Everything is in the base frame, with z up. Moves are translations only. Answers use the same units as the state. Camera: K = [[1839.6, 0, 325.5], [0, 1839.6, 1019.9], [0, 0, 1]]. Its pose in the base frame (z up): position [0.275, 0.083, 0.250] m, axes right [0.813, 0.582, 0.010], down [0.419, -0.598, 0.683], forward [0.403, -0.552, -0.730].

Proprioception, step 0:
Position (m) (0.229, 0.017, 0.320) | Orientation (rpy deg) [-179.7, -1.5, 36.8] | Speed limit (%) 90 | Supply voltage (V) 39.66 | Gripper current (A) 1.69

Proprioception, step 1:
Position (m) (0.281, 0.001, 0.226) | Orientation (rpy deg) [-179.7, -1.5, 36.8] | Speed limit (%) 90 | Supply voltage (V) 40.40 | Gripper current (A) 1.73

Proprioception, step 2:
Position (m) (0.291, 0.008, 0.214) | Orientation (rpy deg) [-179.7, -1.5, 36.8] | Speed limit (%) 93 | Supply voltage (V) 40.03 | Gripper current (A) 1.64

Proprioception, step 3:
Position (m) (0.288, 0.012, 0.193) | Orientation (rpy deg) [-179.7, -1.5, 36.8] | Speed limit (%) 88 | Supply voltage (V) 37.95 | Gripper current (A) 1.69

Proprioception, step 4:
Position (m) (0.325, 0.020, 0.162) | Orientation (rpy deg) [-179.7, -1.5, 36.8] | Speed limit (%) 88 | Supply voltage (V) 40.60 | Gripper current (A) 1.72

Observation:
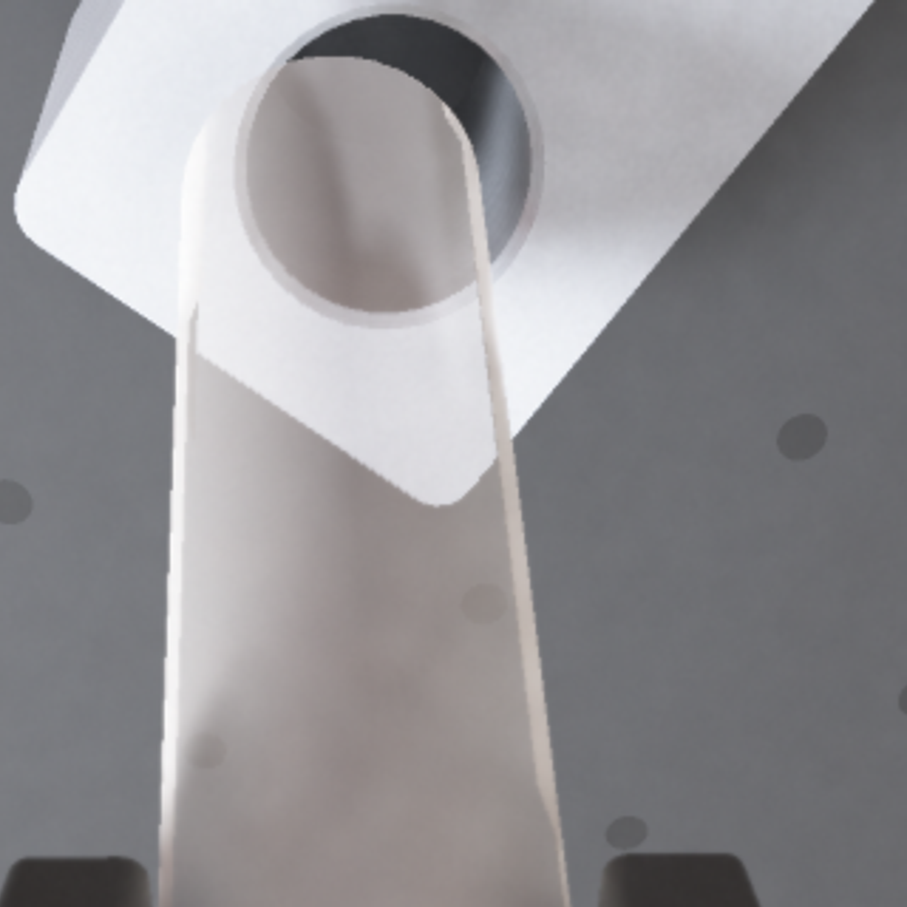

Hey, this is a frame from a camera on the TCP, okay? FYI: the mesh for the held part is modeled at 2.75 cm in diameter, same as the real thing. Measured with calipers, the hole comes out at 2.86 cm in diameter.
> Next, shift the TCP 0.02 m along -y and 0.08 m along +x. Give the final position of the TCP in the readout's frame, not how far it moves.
(0.405, 0.000, 0.162)
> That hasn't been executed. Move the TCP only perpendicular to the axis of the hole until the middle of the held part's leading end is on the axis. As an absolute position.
(0.332, 0.021, 0.162)
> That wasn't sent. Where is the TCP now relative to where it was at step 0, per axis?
(0.096, 0.003, -0.158)
